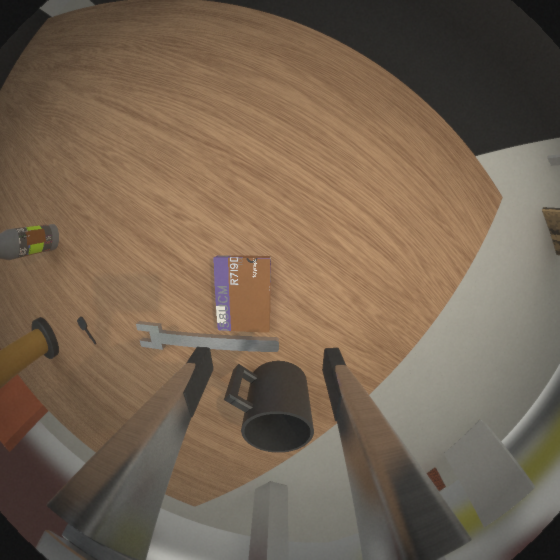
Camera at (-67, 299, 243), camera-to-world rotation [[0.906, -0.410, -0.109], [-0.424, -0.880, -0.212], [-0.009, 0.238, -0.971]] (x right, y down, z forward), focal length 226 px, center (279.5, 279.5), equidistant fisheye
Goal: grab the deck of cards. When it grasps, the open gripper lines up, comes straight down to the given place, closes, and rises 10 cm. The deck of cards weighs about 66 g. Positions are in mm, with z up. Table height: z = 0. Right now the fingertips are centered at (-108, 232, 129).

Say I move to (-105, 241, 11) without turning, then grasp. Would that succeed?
No.
